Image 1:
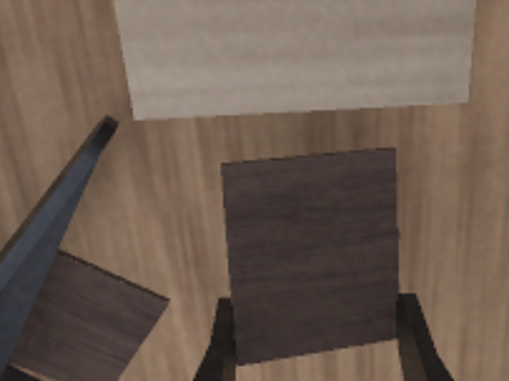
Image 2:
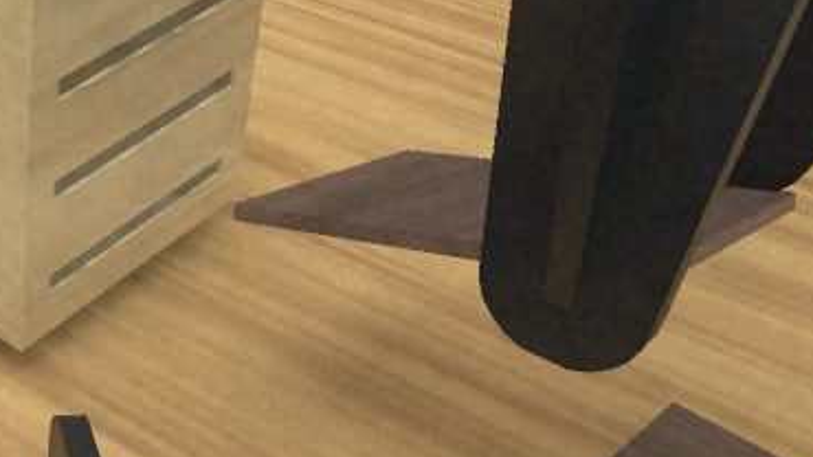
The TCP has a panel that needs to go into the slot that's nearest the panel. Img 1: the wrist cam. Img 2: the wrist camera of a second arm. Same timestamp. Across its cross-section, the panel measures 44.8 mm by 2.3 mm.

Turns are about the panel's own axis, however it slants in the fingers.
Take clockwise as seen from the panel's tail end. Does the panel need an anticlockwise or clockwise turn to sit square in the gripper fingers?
Anticlockwise

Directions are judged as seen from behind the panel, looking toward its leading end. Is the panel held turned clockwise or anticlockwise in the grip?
Clockwise

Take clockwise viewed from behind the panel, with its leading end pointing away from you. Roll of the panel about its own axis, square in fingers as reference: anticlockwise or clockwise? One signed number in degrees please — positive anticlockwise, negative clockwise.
-15
